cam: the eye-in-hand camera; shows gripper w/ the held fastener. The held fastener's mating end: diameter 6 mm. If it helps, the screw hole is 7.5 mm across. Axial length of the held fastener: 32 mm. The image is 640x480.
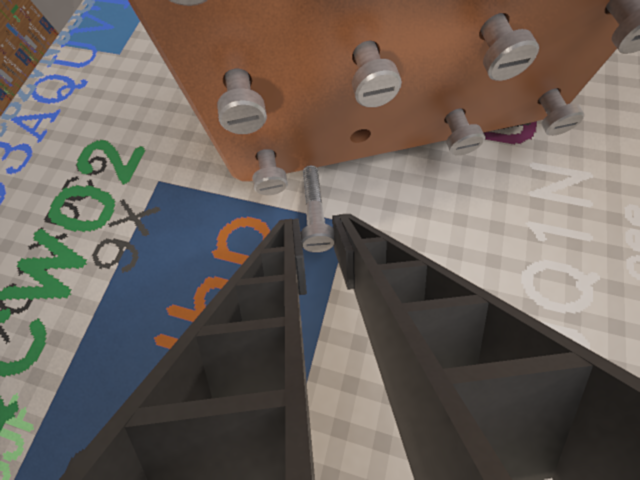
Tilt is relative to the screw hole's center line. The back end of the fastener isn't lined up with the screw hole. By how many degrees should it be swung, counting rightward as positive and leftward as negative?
+4°
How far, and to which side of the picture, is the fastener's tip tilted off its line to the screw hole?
4° to the right
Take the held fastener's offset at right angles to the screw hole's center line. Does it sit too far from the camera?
Yes.
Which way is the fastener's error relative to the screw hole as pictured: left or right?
Left
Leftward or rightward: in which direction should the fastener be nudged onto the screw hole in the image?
Rightward
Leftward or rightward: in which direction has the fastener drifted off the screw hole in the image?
Leftward
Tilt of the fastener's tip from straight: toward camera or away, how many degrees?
Away, 11°
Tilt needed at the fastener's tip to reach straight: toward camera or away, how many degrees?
Toward, 11°
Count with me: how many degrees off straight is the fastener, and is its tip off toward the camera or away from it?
11 degrees, away from the camera.
